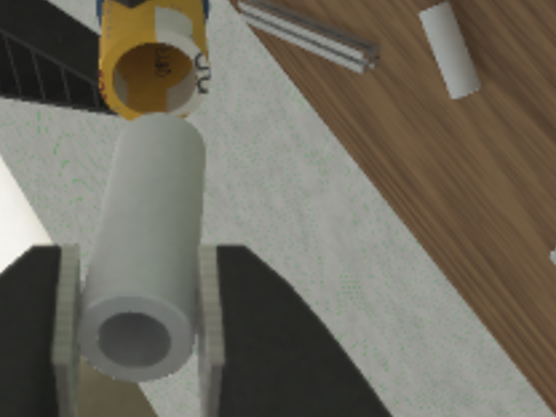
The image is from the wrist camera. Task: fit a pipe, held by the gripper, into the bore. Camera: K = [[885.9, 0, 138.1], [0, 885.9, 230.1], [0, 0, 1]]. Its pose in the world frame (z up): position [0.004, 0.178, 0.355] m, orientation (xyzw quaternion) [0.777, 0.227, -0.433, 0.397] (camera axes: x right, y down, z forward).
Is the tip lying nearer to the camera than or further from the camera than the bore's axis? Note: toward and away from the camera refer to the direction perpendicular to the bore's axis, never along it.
further
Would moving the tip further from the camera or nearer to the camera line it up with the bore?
nearer
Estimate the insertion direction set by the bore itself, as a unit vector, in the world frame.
[-0.83, -0.21, -0.51]
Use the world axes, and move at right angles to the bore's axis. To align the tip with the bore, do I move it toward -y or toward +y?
+y
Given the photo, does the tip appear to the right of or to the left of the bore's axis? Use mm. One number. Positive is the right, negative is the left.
0.8
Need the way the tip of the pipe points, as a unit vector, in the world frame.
[-0.75, -0.33, -0.57]
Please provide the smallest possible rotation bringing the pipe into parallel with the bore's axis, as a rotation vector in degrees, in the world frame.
[3, 5, -7]
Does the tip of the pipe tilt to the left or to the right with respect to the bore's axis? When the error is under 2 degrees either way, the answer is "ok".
right
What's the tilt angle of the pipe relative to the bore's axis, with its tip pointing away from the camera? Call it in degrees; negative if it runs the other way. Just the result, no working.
7
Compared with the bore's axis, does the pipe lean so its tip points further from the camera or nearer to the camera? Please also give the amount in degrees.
further, 7 degrees
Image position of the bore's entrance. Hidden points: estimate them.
(154, 79)
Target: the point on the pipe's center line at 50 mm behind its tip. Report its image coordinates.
(135, 329)
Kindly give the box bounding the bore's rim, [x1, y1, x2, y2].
[111, 42, 197, 115]
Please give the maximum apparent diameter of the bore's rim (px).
85 px
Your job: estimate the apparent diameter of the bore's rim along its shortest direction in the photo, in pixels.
73 px
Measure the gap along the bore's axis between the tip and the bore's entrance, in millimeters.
20.8 mm
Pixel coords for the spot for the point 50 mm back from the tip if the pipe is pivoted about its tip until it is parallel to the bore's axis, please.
(166, 360)
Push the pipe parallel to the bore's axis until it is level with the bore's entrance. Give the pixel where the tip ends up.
(158, 91)
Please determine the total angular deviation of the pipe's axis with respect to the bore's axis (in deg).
9 degrees
